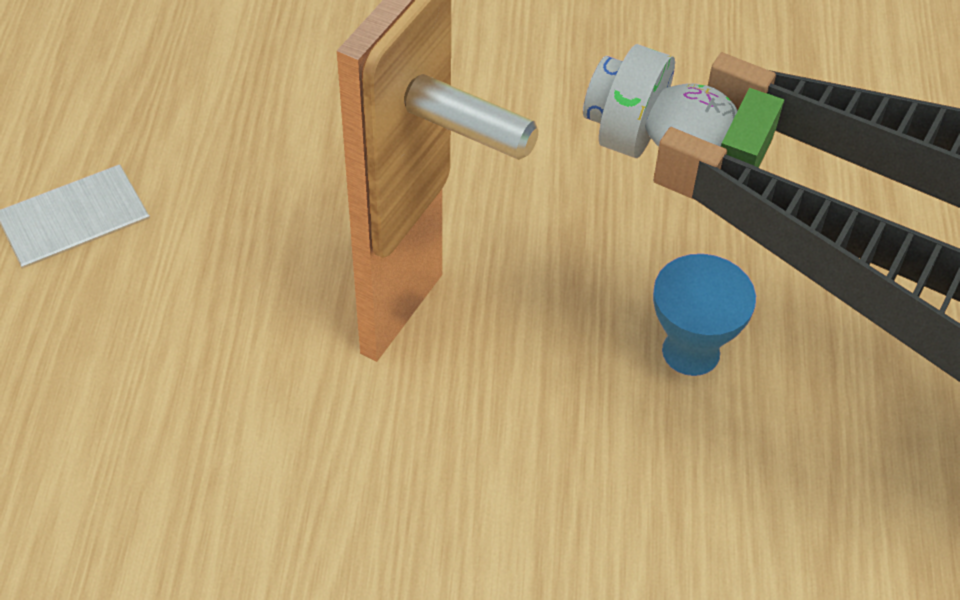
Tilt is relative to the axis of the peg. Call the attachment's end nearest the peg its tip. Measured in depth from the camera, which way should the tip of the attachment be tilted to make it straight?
Away from the camera
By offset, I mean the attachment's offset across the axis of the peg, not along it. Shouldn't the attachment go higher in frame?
No
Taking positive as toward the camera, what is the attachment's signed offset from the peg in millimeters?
-24.6 mm
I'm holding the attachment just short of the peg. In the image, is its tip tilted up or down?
Down
